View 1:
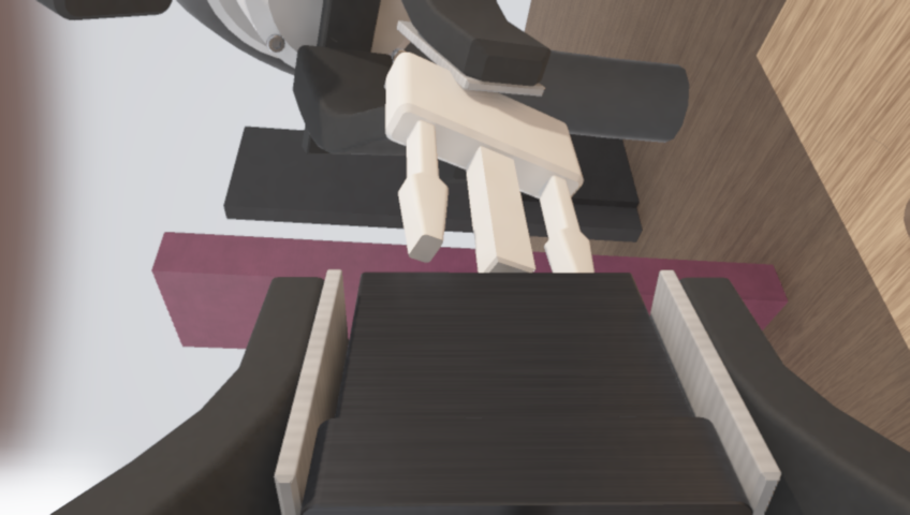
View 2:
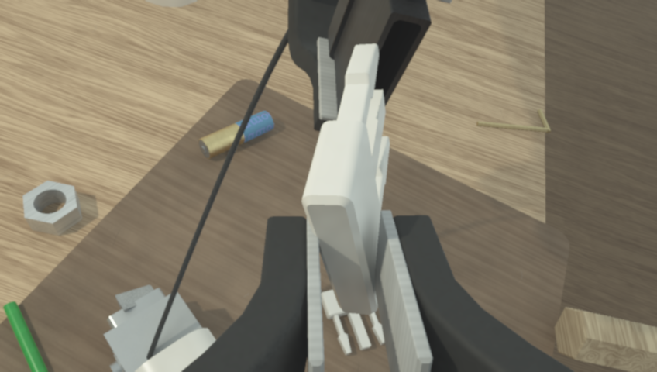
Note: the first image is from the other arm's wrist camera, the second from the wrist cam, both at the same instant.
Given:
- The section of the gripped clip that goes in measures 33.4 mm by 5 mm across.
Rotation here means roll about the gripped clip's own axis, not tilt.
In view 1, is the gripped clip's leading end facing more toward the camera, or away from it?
Toward

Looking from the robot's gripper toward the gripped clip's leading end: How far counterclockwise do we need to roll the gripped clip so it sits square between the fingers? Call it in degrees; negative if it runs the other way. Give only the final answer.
-13

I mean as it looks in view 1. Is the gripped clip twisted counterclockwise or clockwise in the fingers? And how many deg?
Clockwise, 13°

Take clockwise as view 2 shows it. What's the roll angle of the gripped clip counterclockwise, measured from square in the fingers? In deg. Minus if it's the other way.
+13

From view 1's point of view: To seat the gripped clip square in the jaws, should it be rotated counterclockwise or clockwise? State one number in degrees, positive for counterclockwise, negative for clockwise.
+13
